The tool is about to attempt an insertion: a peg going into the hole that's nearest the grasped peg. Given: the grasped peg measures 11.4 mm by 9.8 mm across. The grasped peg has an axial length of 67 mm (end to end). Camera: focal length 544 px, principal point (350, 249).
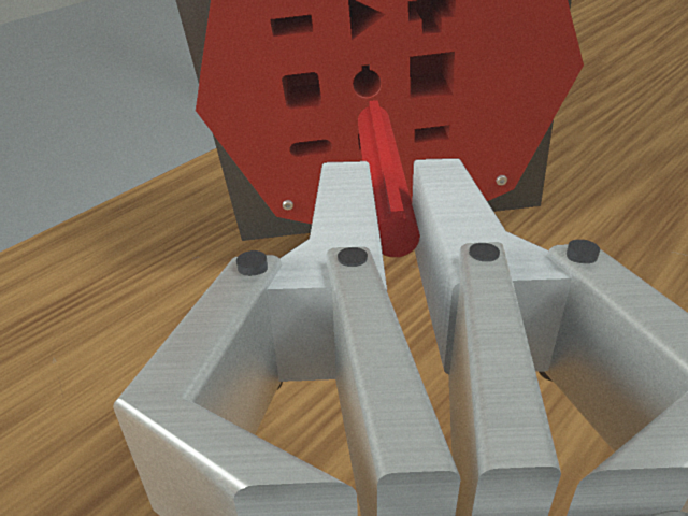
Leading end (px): (373, 121)
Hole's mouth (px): (367, 83)
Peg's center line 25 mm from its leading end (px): (380, 154)
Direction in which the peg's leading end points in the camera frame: [-0.03, -0.55, 0.83]
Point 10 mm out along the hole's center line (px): (369, 95)
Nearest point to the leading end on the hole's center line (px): (376, 121)
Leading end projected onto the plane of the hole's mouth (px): (364, 83)
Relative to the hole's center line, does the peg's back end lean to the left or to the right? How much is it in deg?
Left, 1°
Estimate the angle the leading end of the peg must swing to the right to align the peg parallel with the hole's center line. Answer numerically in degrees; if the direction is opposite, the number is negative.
-1
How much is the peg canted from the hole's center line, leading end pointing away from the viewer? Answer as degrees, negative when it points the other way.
5
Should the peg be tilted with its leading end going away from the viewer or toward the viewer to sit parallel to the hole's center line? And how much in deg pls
Toward, 5°
